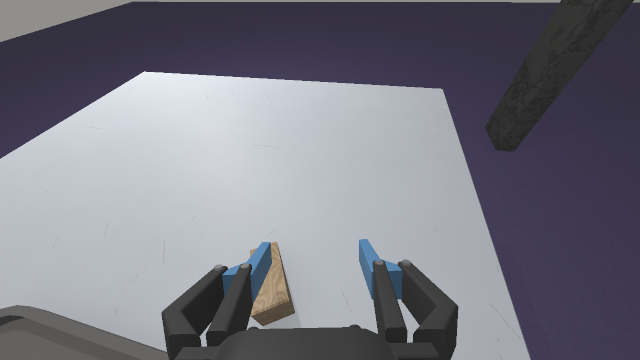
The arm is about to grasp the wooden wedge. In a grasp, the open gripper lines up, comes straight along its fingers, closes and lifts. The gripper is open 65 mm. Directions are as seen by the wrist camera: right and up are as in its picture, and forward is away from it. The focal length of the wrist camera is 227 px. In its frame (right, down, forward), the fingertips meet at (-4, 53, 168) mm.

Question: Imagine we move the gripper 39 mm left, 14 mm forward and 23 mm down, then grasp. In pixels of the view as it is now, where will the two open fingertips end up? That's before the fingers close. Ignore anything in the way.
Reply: (226, 275) and (307, 273)

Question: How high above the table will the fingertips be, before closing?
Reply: 36 mm

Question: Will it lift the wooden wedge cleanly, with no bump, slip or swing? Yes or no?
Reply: No

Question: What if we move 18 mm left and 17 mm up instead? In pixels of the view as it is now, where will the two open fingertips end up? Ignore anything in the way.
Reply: (246, 229) and (334, 226)

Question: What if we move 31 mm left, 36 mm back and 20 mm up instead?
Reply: (204, 238) and (315, 235)

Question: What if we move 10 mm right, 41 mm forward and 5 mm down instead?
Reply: (291, 243) and (362, 241)

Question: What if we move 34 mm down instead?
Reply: (271, 298) and (358, 296)
